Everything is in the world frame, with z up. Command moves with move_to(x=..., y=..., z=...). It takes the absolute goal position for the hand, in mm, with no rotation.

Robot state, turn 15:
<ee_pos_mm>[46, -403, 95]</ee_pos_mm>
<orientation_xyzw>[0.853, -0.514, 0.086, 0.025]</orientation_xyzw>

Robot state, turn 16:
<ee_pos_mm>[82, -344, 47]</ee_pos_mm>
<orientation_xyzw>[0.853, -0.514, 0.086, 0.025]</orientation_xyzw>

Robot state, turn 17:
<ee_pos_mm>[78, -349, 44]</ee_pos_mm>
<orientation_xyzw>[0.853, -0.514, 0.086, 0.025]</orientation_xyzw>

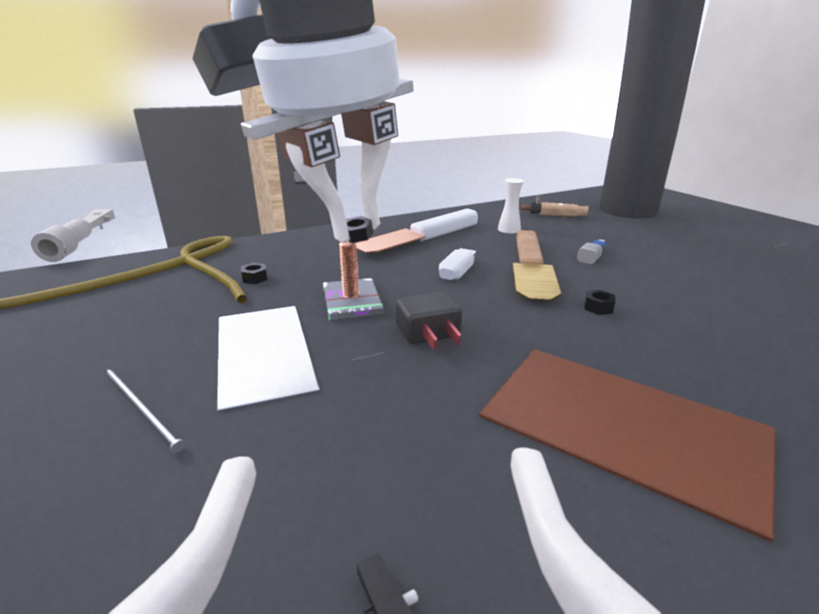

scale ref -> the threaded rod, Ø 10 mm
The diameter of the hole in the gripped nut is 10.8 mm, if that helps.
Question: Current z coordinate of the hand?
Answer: 44 mm

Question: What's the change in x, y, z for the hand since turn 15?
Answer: [32, 54, -51]

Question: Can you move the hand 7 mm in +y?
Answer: move_to(x=78, y=-342, z=44)
